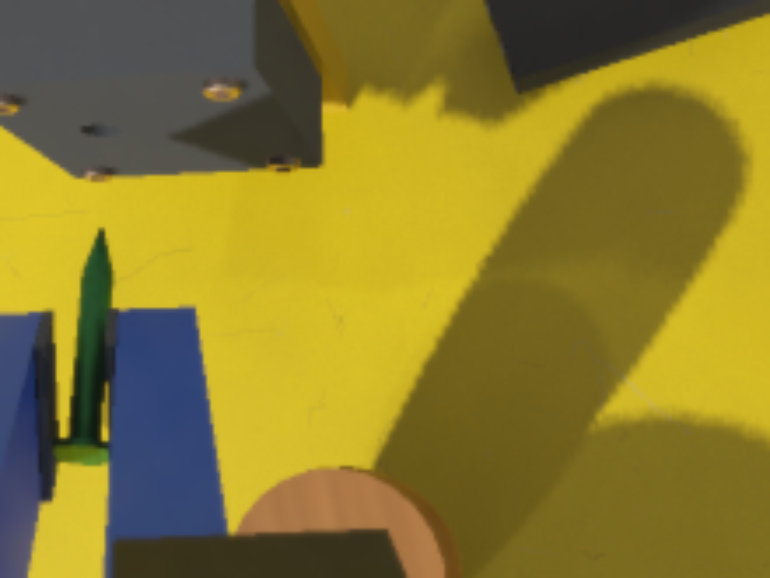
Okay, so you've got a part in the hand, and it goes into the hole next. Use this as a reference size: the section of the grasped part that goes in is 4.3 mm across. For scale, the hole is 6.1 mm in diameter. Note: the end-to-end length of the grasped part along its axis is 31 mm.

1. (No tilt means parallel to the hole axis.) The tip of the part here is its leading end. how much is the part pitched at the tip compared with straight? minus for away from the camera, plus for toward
-12°
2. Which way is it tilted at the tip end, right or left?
right
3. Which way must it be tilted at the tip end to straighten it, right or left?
left
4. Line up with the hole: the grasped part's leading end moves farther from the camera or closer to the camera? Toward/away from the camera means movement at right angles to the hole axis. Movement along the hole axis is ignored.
farther
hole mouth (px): [100, 130]
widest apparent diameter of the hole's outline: 41 px
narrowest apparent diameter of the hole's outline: 11 px
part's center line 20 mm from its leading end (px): [89, 371]
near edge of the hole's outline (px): [100, 124]
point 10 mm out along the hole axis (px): [98, 197]
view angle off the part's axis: 66 degrees
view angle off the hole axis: 74 degrees
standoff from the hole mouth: 16.6 mm
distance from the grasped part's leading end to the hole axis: 9.5 mm
